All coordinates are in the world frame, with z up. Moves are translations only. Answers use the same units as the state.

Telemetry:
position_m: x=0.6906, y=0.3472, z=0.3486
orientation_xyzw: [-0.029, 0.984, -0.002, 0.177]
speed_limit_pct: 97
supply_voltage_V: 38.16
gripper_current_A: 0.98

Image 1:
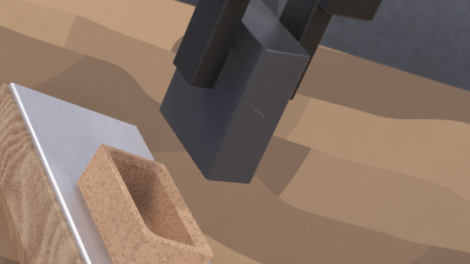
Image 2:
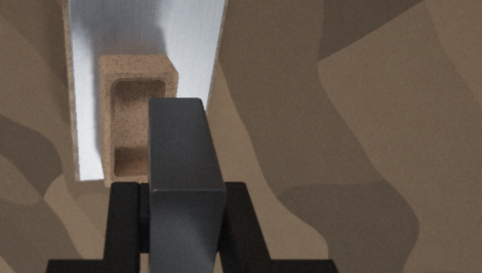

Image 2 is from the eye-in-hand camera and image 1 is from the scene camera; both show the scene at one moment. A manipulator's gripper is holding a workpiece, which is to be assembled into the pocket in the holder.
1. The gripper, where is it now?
x=0.6906, y=0.3472, z=0.3486

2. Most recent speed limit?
97%

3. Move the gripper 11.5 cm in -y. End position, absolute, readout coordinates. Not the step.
x=0.6906, y=0.2322, z=0.3486
